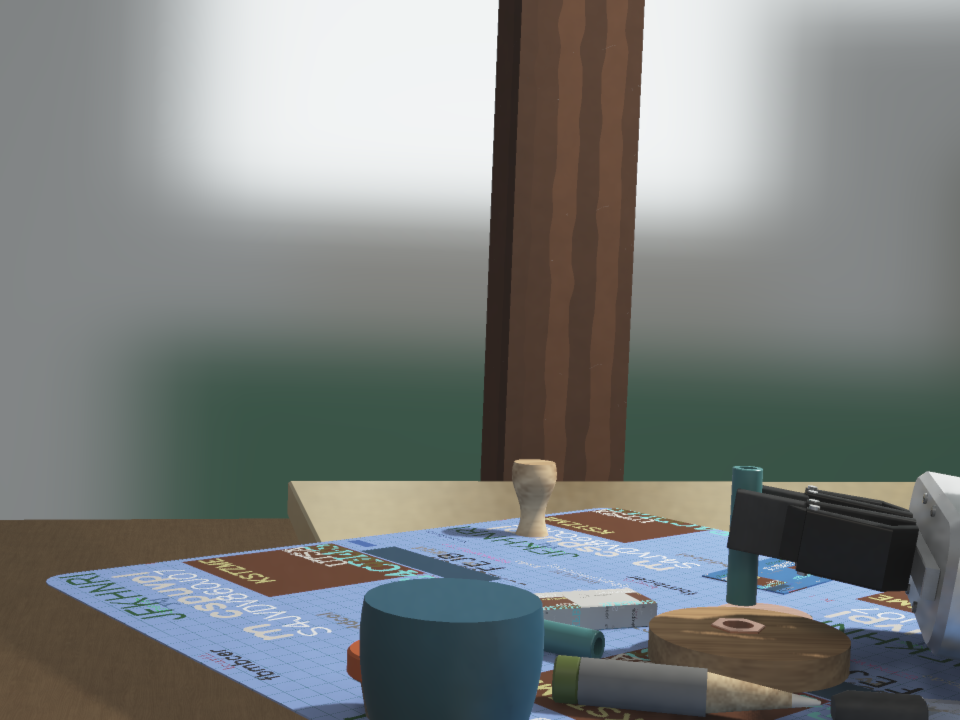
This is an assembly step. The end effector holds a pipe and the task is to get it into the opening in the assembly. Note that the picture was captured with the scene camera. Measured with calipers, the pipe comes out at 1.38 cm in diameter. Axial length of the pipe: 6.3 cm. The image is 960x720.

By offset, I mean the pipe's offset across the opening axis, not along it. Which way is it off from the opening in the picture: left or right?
Right
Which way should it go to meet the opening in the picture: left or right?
Left
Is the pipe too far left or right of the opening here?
right
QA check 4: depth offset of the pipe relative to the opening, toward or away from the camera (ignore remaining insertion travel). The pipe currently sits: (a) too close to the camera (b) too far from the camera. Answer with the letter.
b
